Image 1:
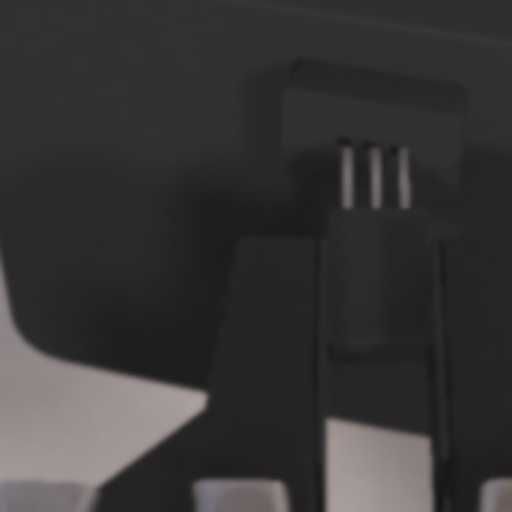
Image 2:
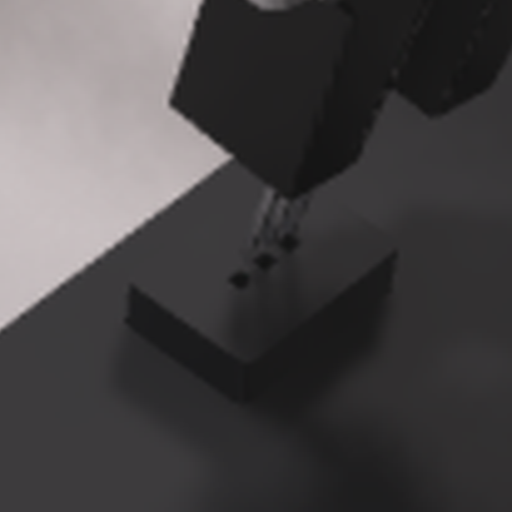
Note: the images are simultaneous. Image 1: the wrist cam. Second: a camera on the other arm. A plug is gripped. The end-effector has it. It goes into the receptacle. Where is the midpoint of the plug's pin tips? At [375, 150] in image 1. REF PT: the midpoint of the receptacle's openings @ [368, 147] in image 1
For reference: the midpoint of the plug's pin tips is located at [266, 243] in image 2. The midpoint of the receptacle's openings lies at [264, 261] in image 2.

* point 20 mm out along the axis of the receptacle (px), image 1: [318, 306]
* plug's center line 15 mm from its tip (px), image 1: [378, 285]
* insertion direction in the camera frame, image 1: [0.22, -0.60, 0.77]
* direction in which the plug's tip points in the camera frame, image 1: [0.00, -0.71, 0.71]
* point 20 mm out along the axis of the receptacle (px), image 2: [290, 50]
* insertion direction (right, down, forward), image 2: [-0.01, 0.65, 0.76]
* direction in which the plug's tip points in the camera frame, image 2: [-0.26, 0.68, 0.69]
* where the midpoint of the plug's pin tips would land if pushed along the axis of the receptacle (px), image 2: [265, 251]
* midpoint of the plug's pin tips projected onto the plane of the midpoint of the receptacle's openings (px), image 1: [377, 144]
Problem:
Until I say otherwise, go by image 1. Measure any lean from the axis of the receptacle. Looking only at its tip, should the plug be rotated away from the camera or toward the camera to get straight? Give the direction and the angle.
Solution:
Away from the camera, 4.9°
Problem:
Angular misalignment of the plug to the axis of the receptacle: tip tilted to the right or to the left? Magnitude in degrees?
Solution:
14.0° left
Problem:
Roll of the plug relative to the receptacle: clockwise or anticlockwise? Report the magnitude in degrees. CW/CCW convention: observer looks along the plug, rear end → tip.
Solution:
0.6° anticlockwise
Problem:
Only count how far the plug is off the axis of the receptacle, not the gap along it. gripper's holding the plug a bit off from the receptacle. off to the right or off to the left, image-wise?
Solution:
to the right
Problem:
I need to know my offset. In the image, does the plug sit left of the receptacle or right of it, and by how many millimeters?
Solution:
Right of it, 0.7 mm
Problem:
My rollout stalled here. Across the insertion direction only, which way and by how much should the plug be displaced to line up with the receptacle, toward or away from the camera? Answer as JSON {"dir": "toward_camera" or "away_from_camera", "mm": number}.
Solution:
{"dir": "away_from_camera", "mm": 0.7}
